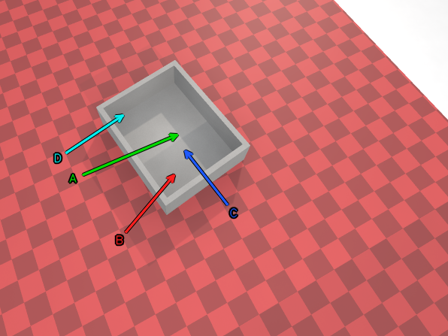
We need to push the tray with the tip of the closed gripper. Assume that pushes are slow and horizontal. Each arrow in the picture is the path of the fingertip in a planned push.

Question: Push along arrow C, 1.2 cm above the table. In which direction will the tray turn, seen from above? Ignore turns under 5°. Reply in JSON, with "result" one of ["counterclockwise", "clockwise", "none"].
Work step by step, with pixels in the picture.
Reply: The push goes from (227, 204) to (185, 151).
In the picture, it goes mostly up.
The center of mass is at (171, 135).
The push's line passes through the center of mass.
Pushing up, through the center of mass, slides it with almost no turn.
Answer: {"result": "none"}
